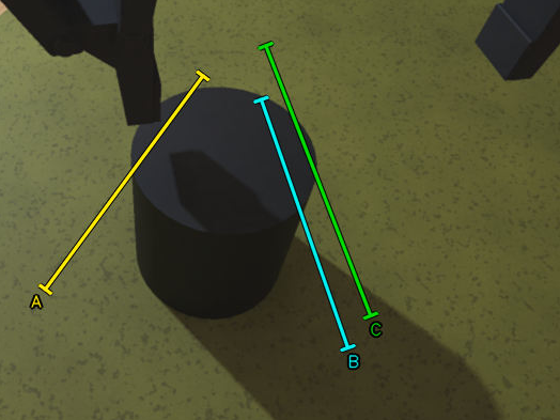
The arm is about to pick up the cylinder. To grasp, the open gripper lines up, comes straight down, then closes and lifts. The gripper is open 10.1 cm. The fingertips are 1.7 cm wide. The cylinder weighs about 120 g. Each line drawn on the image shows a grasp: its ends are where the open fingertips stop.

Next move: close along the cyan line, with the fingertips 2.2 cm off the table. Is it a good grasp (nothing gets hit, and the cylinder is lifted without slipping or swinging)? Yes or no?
No
